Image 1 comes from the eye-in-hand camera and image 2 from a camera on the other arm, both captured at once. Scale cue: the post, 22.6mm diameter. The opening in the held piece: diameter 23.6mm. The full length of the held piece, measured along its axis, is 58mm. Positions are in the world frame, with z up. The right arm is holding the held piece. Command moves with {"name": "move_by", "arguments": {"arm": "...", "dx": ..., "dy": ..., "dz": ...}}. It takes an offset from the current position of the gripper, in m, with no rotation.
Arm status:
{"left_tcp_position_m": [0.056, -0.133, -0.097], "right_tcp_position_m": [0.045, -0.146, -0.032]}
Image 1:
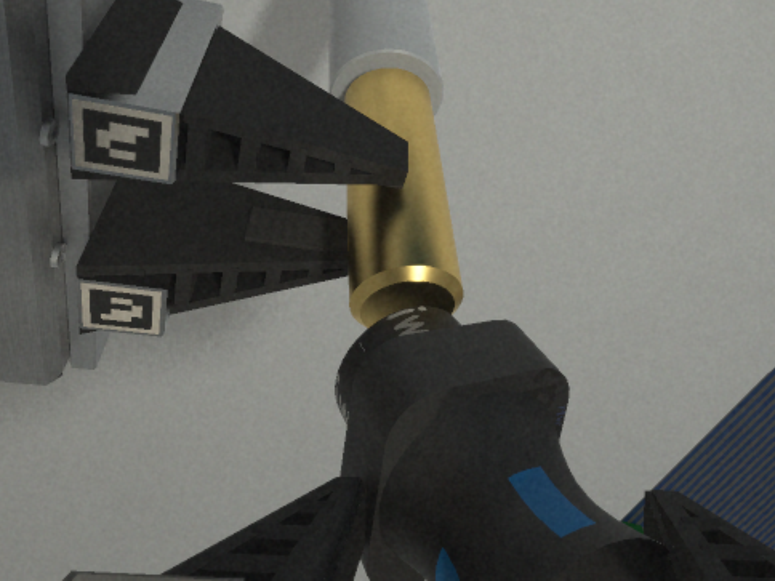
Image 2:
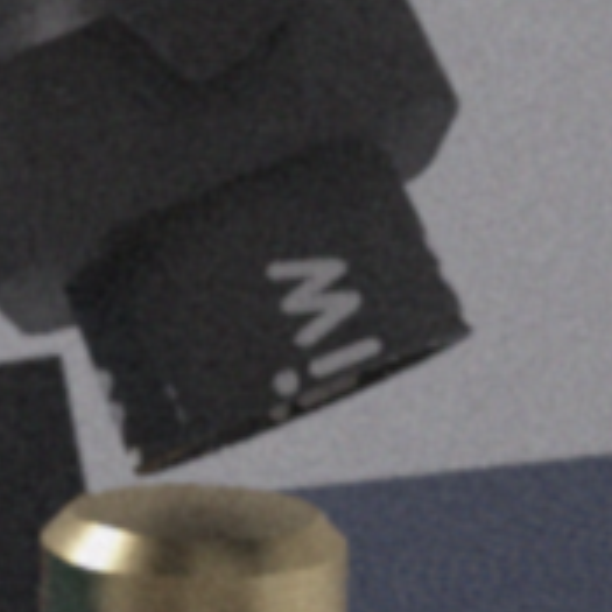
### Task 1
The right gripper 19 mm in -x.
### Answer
{"name": "move_by", "arguments": {"arm": "right", "dx": -0.019, "dy": 0.000, "dz": 0.000}}
